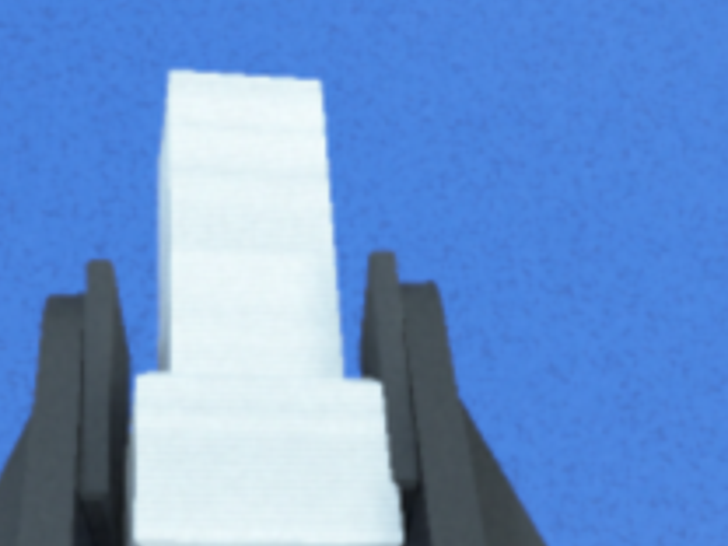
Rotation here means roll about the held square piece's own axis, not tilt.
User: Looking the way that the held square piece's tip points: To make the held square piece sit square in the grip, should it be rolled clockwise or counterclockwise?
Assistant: counterclockwise
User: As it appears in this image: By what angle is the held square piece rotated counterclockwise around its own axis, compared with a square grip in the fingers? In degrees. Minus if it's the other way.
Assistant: -8.3
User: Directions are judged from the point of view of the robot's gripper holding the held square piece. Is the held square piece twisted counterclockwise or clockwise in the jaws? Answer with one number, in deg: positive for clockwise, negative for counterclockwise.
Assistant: +8.3
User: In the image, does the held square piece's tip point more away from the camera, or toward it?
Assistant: away
